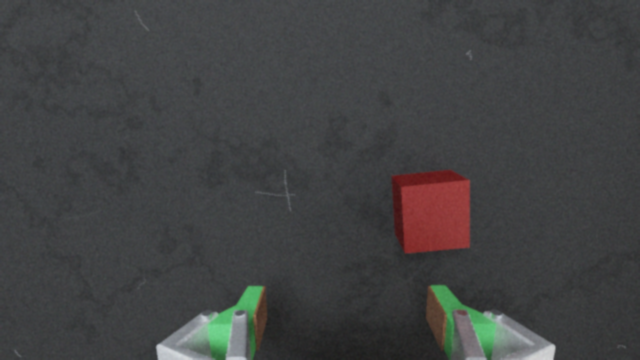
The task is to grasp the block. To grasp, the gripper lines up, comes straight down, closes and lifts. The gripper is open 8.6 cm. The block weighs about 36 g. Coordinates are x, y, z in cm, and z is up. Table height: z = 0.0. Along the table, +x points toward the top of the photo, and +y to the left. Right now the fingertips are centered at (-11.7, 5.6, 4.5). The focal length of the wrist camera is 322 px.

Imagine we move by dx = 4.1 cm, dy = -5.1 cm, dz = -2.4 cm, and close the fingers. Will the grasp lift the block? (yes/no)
yes

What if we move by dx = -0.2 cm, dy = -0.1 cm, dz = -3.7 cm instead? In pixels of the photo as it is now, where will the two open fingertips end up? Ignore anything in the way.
(278, 270) and (411, 269)

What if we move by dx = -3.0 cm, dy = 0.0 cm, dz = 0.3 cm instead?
(267, 353) and (424, 353)
